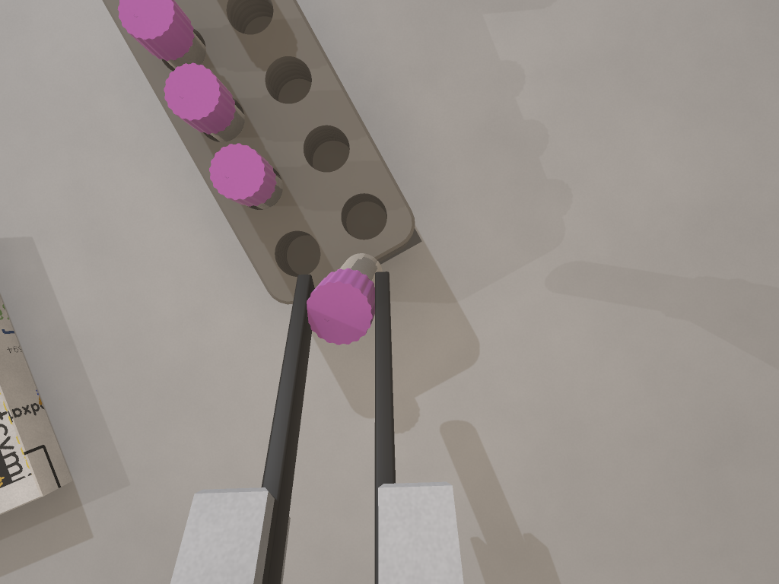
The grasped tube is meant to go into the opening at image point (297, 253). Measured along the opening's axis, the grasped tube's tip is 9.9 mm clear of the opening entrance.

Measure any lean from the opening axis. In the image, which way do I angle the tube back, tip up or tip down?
Tip down
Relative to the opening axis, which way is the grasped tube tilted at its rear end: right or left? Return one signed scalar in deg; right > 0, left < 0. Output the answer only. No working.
-5
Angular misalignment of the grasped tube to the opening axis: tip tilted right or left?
Right
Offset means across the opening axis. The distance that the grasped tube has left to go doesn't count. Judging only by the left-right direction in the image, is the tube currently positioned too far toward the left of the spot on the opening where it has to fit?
No
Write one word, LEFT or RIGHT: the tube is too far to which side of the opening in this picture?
RIGHT
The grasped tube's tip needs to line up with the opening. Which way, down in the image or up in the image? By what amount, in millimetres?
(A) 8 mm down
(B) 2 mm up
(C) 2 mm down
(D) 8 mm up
D
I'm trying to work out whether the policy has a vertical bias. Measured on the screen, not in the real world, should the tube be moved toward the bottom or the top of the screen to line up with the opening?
Top
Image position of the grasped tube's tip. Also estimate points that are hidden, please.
[362, 272]
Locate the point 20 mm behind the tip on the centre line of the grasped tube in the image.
[353, 288]
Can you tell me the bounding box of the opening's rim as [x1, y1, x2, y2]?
[274, 230, 320, 276]
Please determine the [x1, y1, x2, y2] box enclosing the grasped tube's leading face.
[345, 254, 380, 289]
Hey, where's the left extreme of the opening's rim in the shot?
[274, 253]
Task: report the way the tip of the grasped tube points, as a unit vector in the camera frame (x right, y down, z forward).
[0.10, -0.31, 0.94]
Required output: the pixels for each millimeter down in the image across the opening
2.5
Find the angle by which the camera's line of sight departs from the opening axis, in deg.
13
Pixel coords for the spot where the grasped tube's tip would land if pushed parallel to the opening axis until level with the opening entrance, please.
[364, 272]
